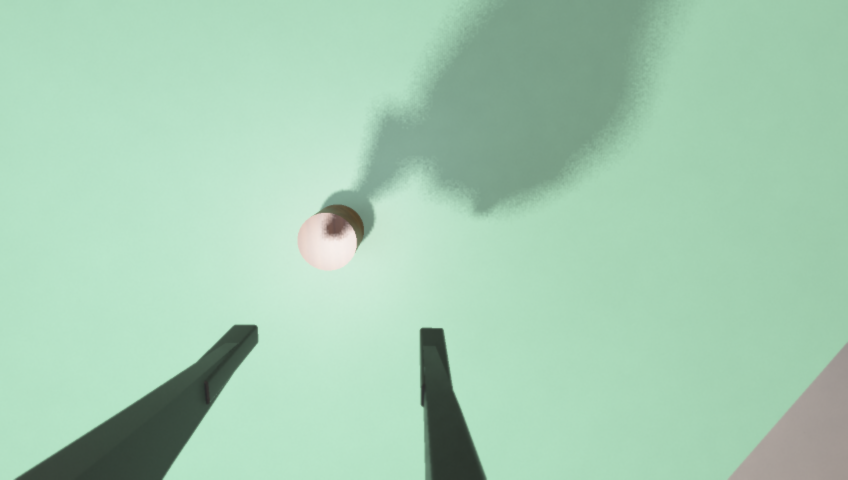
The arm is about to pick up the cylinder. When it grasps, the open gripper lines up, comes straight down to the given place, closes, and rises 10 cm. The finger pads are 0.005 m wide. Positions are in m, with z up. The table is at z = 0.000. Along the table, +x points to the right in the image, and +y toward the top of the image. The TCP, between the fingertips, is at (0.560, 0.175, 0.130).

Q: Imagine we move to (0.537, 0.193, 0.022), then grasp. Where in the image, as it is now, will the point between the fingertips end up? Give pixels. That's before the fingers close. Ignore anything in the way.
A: (331, 234)

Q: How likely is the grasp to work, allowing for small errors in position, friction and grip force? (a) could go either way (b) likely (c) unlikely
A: b
